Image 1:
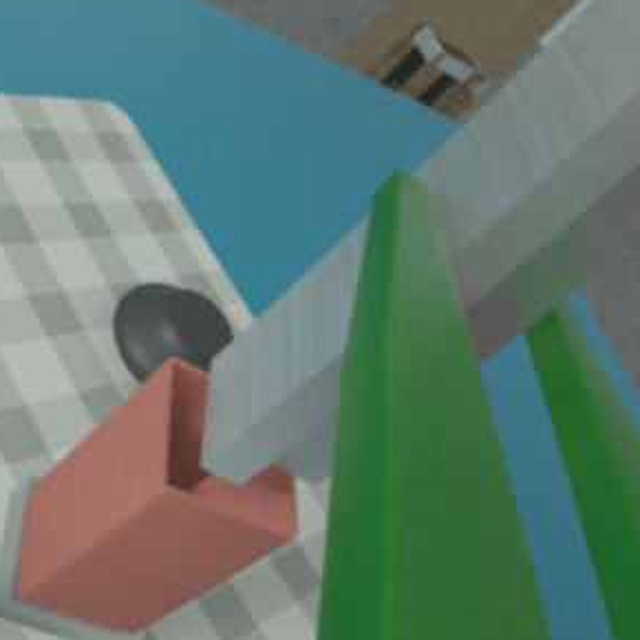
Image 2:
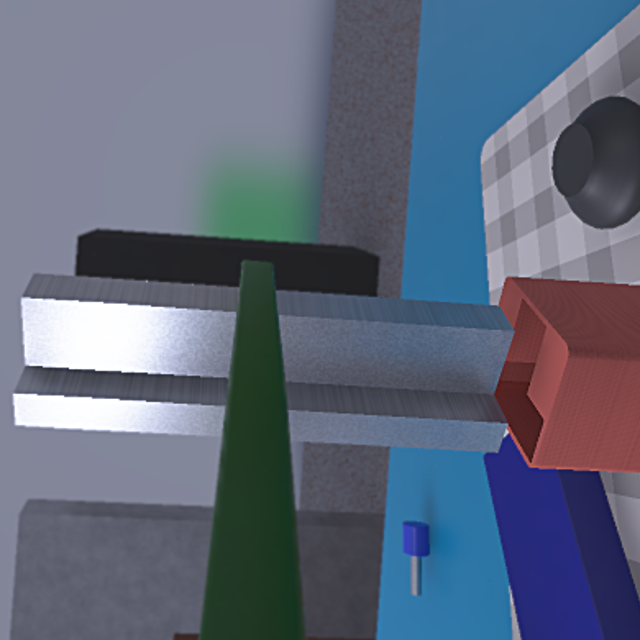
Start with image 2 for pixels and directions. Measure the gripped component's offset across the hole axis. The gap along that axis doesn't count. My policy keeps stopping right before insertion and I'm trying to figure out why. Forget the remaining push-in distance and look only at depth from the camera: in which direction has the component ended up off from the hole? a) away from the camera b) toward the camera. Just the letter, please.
b

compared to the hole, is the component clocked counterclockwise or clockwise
clockwise
